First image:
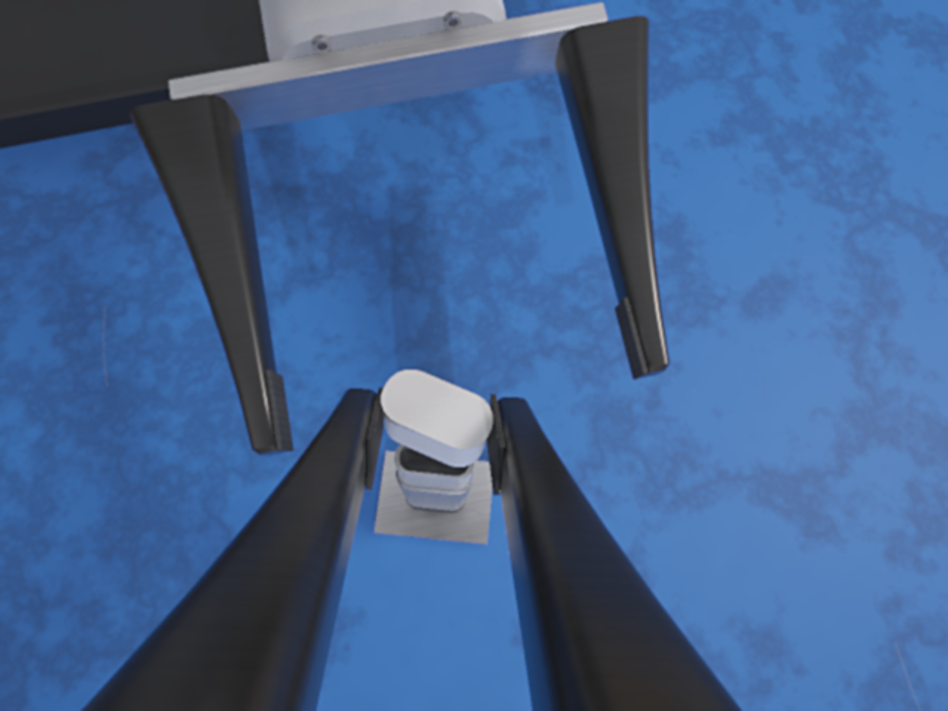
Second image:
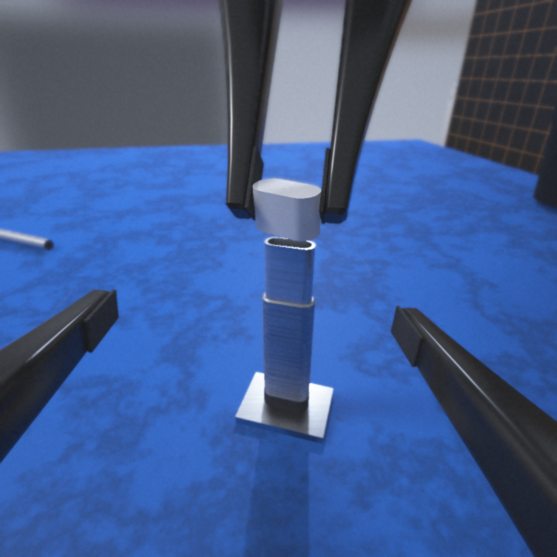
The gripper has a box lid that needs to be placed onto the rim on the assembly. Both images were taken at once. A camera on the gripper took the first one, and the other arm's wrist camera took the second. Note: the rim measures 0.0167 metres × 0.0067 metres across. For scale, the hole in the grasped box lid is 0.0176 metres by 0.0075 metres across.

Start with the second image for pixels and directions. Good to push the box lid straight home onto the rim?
Not yet. Swing the box lid's tail end 3 deg to the right and 5 deg away from the viewer, pivoting on its bottom. Turn it 17 deg anticlockwise, as seen from its tail end. Shift the box lid 0.8 mm to the right and 4.8 mm away from the viewer. Then slide it straight on.

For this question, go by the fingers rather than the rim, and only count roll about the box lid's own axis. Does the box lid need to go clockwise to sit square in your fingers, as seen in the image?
No

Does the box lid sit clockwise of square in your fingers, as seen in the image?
Yes

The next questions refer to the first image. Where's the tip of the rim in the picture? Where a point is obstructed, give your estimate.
[434, 459]

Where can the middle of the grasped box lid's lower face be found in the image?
[434, 430]

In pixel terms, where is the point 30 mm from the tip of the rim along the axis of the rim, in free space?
[433, 429]

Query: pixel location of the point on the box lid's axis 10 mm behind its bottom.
[436, 414]

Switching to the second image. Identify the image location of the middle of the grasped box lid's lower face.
[287, 229]

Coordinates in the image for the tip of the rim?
[289, 243]

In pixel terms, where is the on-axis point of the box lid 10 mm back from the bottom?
[286, 198]

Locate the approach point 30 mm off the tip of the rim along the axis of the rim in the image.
[291, 146]

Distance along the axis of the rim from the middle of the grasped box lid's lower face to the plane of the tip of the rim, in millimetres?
6.7 mm

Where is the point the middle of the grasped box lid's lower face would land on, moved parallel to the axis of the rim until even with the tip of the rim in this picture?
[287, 249]

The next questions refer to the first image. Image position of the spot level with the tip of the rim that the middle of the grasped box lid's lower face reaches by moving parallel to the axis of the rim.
[435, 436]

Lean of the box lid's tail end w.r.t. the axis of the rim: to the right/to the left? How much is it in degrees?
2 deg right
